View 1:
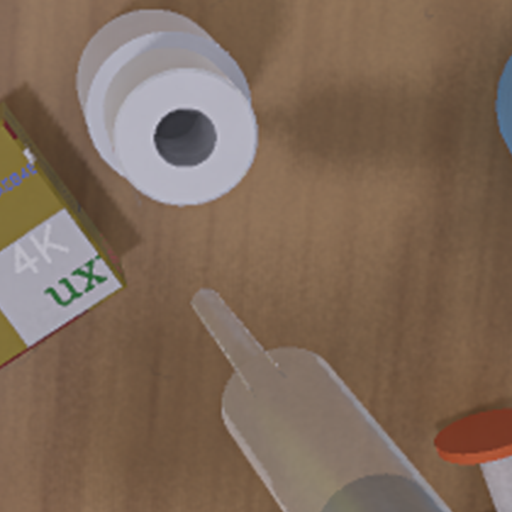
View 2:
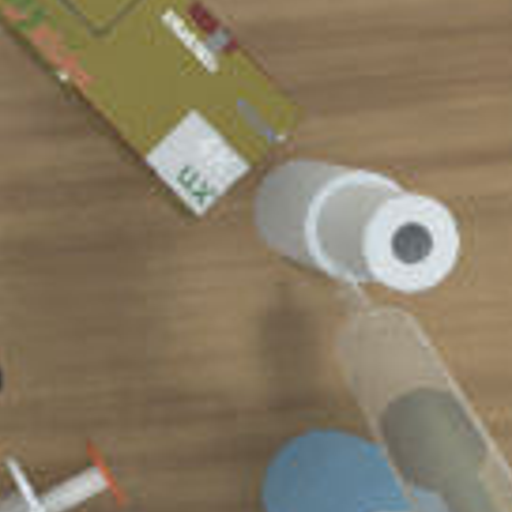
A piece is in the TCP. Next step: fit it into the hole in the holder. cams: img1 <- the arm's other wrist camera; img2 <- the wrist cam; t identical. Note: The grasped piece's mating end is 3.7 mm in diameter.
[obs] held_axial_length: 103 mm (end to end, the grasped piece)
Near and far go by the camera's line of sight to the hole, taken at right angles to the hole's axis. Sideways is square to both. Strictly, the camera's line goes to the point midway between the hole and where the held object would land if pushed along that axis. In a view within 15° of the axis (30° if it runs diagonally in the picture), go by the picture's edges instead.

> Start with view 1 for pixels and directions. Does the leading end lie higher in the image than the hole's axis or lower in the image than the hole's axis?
Lower
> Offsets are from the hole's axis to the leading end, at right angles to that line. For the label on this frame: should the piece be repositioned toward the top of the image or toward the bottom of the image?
Top
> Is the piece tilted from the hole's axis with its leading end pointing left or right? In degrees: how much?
13 degrees left
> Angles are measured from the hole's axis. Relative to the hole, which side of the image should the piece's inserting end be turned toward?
Right
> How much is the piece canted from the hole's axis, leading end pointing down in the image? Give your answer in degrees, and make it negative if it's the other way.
-11
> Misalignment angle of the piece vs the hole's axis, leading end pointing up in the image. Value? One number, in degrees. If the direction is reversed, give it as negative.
11
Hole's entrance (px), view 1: (185, 137)
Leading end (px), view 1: (205, 300)
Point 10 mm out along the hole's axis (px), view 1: (194, 153)
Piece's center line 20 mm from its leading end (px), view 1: (271, 388)
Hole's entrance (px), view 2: (412, 243)
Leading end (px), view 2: (341, 277)
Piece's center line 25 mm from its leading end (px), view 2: (383, 352)
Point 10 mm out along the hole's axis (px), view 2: (441, 252)
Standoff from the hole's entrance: 10.6 mm
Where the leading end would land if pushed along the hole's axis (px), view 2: (315, 266)
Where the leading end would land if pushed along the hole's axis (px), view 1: (194, 277)
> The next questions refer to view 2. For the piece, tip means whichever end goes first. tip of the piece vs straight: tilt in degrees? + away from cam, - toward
+4°
